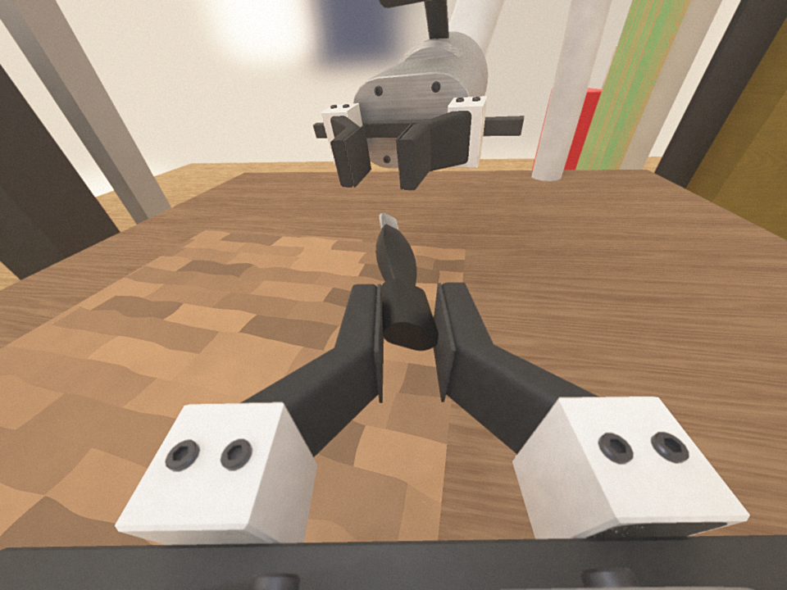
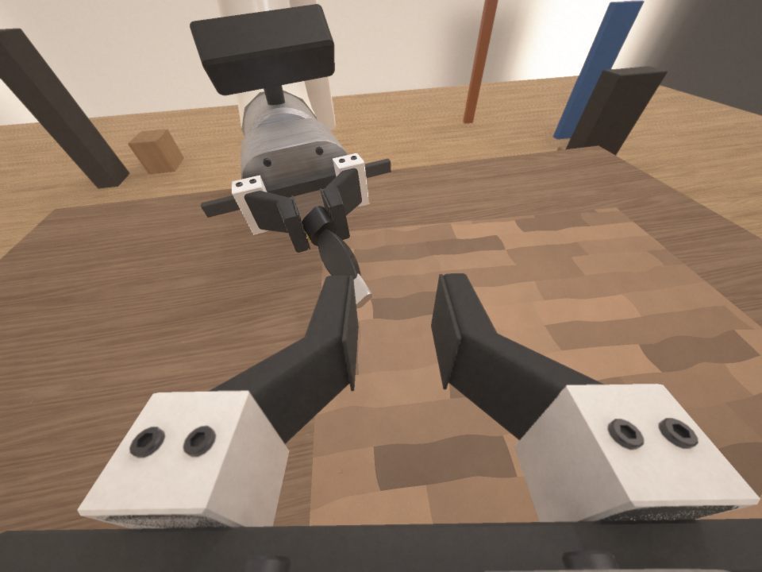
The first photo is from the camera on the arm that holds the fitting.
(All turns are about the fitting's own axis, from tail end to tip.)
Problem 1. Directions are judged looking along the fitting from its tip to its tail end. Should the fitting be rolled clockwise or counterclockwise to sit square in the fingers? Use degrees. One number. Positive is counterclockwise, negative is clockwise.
-31

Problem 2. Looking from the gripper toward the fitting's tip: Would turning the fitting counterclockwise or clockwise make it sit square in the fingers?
counterclockwise

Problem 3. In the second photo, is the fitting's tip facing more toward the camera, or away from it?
toward

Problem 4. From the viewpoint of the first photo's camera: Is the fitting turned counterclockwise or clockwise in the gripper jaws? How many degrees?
clockwise, 31 degrees

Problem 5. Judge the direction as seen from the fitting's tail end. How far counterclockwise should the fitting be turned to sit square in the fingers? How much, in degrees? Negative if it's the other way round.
31
